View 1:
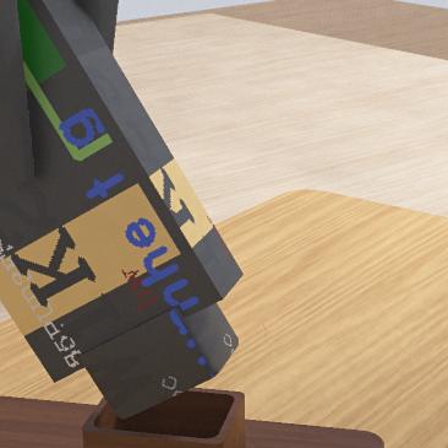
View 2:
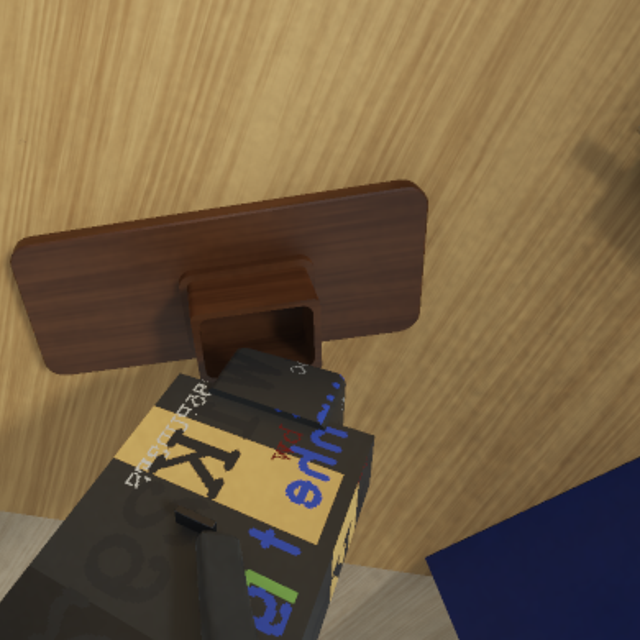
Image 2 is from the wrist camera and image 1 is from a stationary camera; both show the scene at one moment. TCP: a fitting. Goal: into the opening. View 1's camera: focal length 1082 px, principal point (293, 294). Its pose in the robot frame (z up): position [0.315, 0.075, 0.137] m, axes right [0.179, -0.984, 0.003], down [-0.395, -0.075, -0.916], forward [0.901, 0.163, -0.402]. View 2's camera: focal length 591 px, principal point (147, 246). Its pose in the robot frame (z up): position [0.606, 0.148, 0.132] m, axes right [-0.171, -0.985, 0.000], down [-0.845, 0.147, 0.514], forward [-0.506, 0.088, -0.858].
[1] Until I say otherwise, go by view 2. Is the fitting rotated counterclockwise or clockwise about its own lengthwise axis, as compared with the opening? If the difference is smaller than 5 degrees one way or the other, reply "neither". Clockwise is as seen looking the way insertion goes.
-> neither
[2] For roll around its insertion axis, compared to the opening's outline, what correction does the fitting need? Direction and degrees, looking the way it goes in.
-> Counterclockwise 3°
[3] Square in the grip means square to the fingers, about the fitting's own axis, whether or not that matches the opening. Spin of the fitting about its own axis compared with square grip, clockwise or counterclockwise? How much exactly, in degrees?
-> Counterclockwise, 19 degrees
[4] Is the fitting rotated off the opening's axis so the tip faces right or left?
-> Right
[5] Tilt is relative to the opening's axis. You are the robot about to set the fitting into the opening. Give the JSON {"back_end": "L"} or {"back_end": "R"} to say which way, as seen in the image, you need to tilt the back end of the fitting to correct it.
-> {"back_end": "R"}
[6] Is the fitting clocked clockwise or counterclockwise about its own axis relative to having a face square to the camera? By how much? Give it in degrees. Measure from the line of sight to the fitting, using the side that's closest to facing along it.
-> Counterclockwise, 20 degrees
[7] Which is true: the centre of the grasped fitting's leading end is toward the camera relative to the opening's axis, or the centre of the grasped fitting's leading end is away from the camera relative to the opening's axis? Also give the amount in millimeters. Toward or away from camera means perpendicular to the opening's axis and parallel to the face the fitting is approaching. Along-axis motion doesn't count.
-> Away, 6.0 mm
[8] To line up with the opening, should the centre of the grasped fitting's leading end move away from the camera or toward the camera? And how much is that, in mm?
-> Toward, 6.0 mm
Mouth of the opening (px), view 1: (165, 410)
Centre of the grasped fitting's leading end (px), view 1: (180, 381)
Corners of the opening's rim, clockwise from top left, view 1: (119, 384), (237, 395), (215, 439), (89, 427)
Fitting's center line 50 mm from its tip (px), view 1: (48, 169)
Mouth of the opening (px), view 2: (257, 343)
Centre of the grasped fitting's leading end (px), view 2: (290, 387)
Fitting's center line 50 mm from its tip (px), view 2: (187, 574)
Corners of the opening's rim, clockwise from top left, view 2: (197, 320), (313, 304), (315, 365), (207, 379)
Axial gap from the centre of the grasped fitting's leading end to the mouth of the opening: 10.4 mm
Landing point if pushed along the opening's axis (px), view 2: (281, 357)
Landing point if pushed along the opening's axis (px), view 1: (182, 425)
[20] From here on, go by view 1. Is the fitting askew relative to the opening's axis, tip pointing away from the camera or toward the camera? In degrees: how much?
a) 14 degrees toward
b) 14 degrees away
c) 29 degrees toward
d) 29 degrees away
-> a
